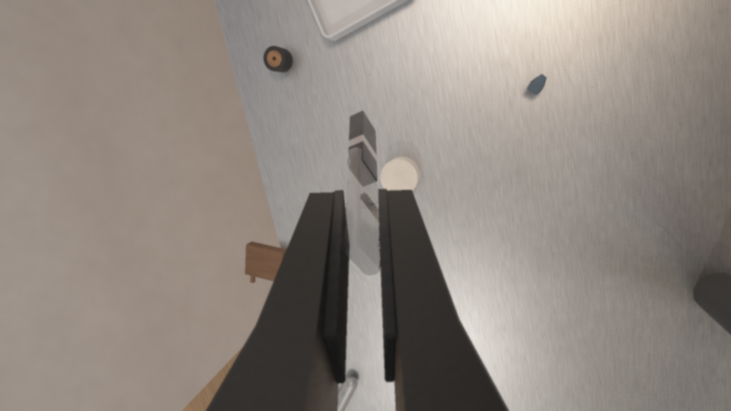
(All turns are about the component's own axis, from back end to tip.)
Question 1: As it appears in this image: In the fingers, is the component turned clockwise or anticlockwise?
anticlockwise
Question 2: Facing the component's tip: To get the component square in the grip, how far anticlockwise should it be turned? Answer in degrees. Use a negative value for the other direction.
25.7
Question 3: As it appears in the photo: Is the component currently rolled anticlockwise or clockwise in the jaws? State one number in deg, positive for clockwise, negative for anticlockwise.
-25.7
